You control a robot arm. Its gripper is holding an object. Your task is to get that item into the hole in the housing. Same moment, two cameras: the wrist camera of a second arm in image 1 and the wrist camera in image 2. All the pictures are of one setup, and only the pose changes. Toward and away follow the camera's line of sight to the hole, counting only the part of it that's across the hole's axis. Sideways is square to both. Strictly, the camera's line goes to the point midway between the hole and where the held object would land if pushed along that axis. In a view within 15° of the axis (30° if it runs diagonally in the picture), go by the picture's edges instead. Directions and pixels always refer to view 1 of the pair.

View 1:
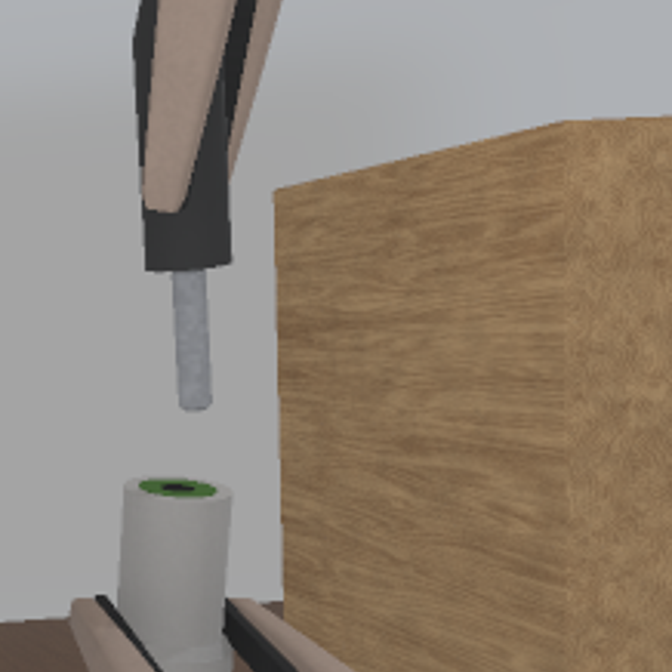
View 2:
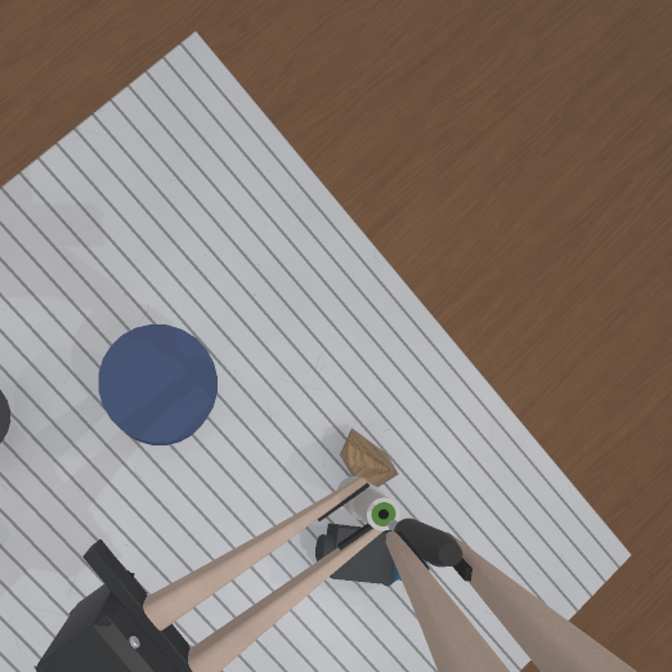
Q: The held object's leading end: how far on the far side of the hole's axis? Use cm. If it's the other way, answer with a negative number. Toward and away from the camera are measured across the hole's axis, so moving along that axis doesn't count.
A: 0.0
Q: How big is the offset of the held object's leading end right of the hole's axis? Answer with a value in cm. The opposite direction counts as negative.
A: 0.1
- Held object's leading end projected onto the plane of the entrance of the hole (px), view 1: [190, 489]

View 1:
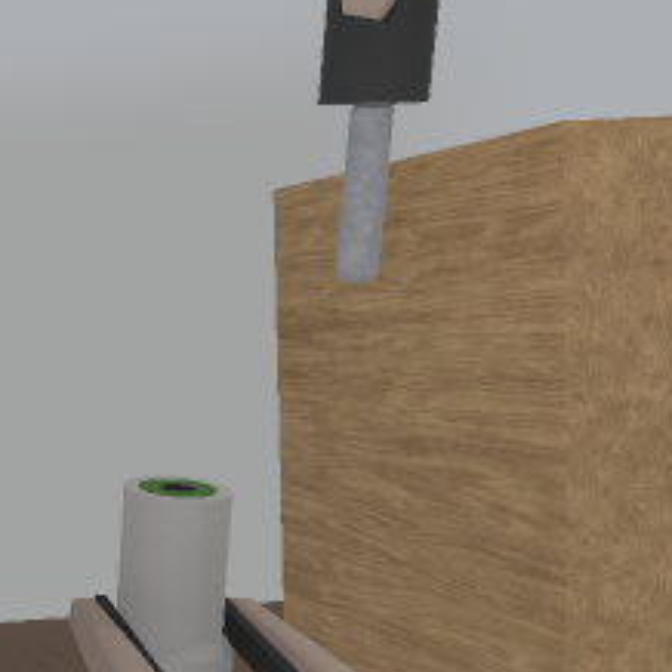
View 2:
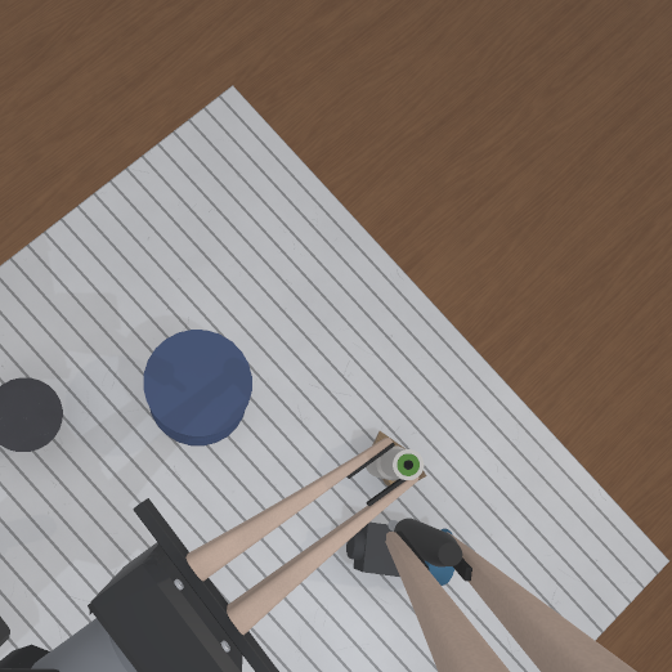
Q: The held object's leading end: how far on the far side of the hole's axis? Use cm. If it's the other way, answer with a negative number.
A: -2.0
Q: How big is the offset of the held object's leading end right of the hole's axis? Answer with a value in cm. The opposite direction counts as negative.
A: 1.7
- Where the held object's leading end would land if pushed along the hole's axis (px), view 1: [330, 543]

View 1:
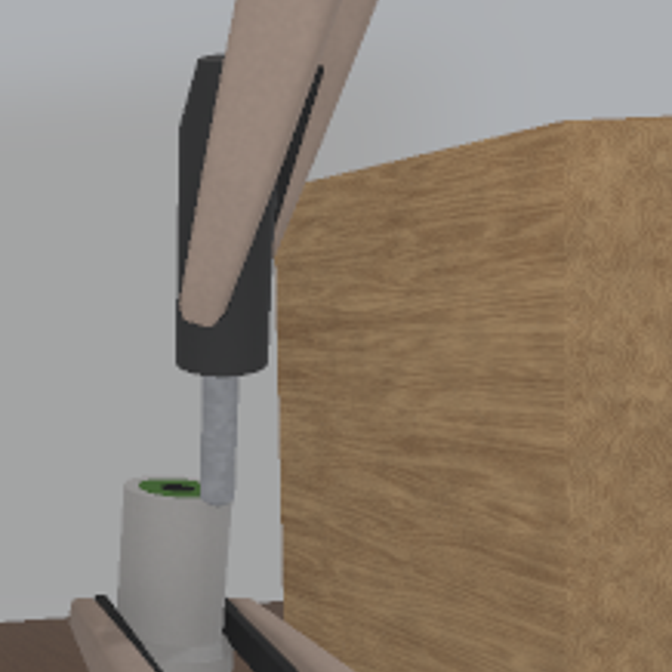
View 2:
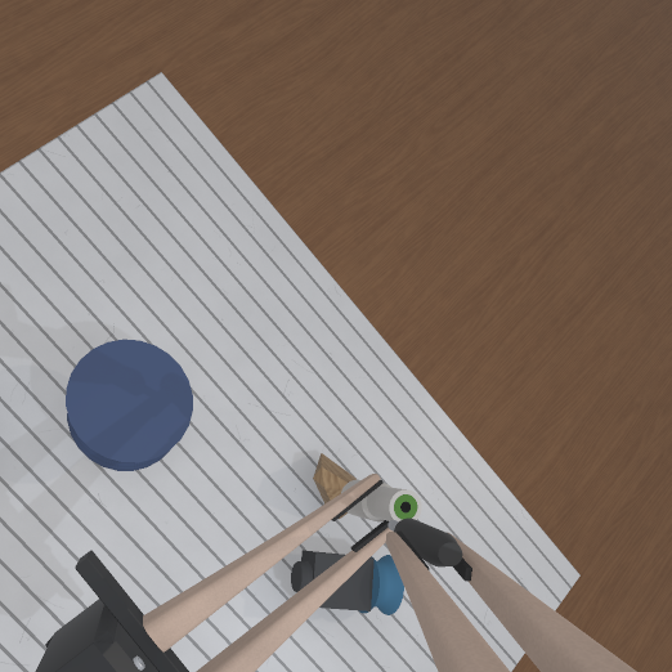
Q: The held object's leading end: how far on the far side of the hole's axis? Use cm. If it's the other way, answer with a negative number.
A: -0.7
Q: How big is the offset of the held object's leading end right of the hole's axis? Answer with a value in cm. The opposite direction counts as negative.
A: 0.5
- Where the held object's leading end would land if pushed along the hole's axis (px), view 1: [216, 504]

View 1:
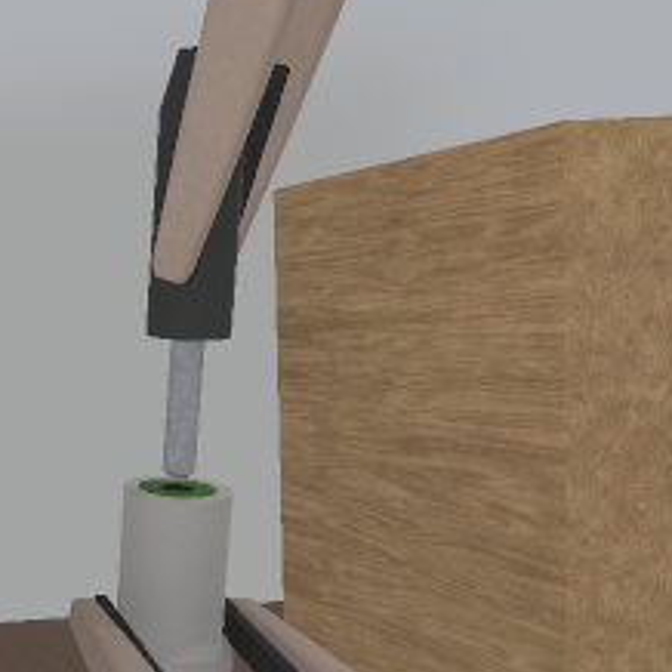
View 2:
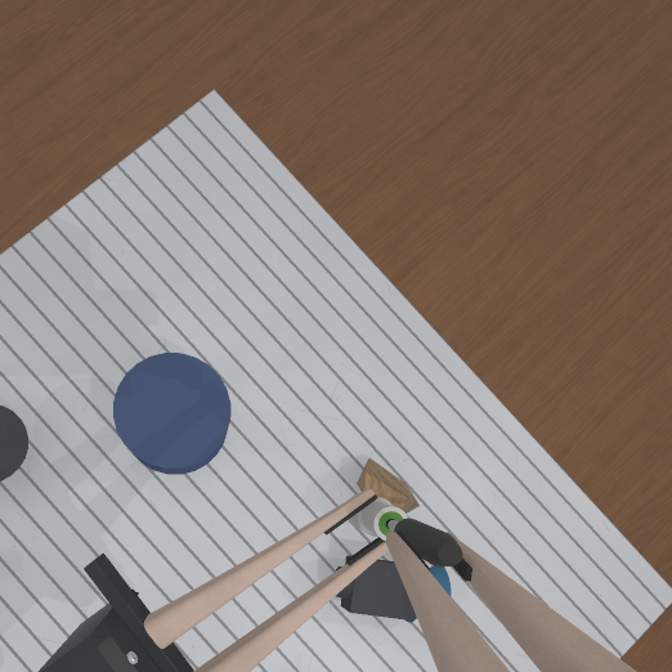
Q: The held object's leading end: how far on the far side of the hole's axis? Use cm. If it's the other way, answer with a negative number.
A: 0.0
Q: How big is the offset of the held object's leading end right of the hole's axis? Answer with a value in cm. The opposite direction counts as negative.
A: 0.0
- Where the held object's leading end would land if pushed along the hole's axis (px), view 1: [177, 488]

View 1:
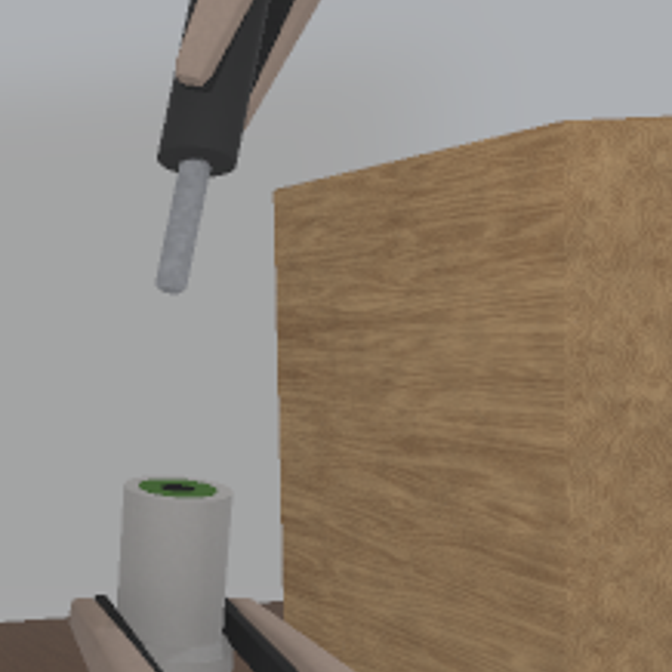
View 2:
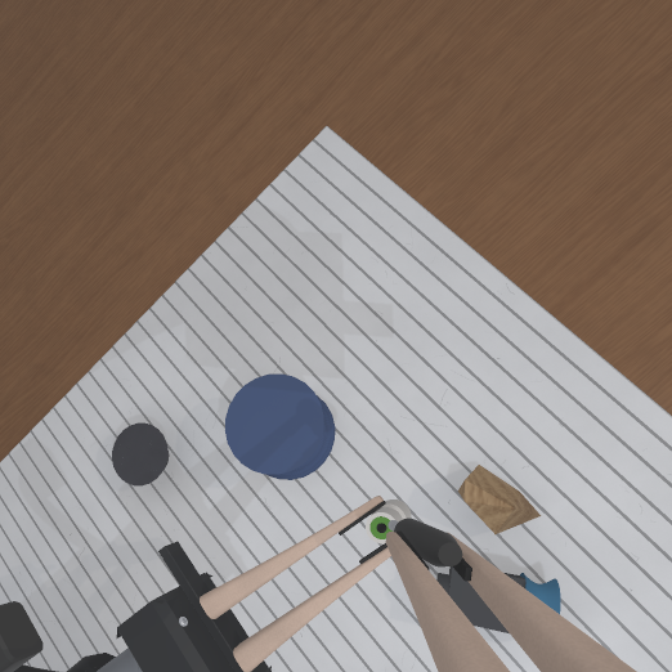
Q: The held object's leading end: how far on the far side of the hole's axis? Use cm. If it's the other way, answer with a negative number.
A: 0.9
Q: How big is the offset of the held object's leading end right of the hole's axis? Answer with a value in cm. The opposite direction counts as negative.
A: -0.3
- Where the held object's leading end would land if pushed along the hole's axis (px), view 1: [158, 471]
